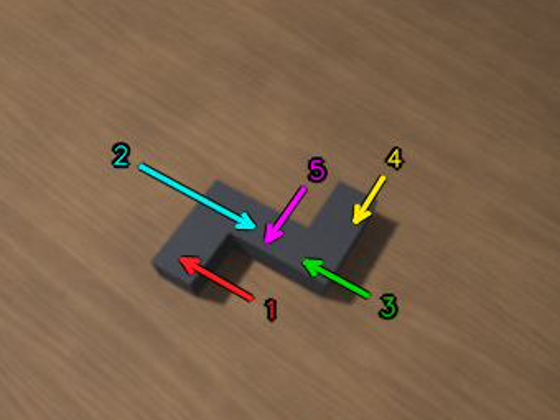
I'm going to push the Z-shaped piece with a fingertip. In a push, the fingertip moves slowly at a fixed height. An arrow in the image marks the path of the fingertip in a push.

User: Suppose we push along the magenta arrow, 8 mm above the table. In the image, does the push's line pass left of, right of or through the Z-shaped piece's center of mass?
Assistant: Through it

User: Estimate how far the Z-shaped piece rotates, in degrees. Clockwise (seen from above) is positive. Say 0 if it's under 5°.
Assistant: 0
